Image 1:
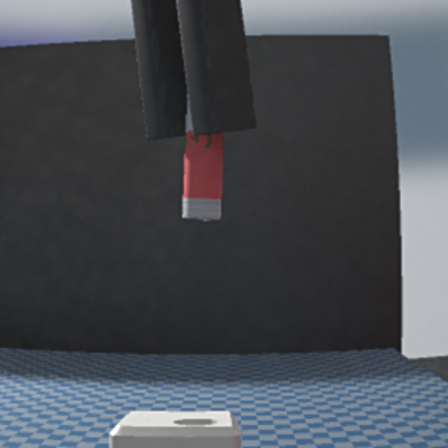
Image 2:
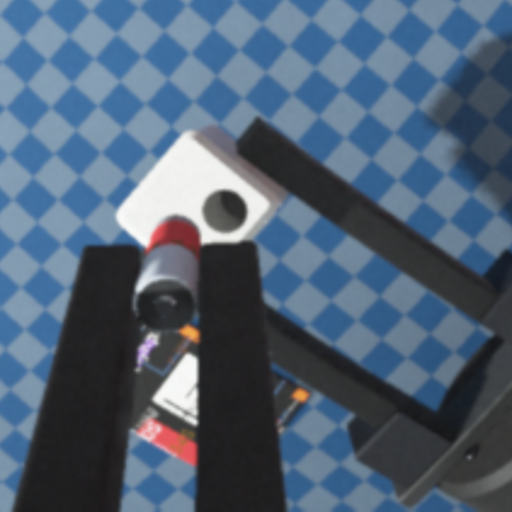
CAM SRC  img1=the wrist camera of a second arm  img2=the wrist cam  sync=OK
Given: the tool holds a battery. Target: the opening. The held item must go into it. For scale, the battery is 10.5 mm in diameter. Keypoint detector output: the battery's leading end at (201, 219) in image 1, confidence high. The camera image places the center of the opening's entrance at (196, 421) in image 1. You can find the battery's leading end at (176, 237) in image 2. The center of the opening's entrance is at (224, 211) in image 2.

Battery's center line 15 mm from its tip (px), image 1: (203, 165)
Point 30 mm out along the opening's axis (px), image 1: (195, 312)
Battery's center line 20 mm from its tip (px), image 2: (172, 264)
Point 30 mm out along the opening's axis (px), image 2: (201, 229)
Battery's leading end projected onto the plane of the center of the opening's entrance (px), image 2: (225, 202)
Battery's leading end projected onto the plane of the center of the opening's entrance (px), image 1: (203, 421)
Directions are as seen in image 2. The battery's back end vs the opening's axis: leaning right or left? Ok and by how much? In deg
11° right
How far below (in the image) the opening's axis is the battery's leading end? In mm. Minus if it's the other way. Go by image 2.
-2.5
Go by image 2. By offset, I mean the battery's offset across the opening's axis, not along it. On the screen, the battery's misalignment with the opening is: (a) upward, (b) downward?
(a) upward
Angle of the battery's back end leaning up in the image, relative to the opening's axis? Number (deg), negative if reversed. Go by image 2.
-5
